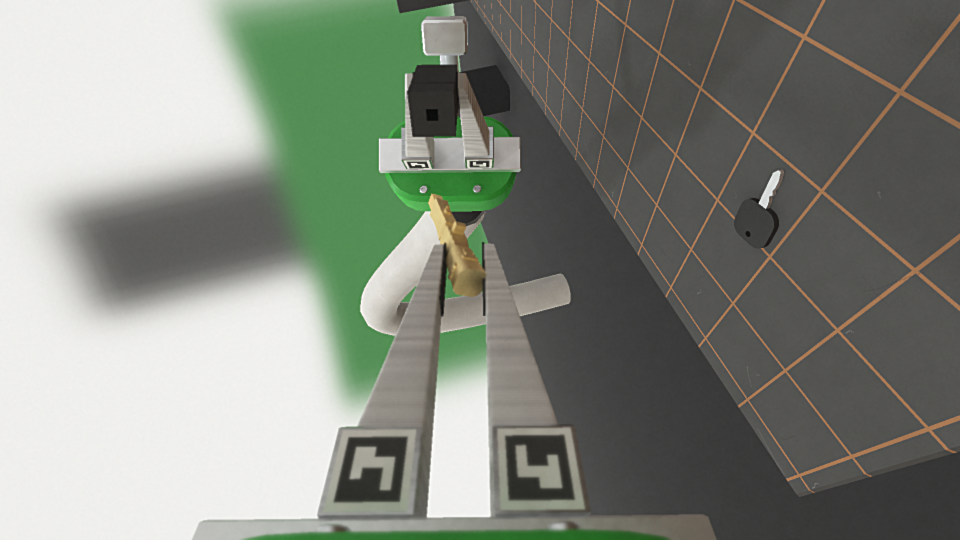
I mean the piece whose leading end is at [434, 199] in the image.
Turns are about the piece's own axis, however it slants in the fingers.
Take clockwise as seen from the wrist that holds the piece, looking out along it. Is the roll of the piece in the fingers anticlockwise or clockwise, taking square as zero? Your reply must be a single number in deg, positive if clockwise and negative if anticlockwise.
23.4
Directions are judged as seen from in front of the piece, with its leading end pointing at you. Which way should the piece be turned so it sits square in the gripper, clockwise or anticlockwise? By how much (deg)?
Clockwise, 23.4°
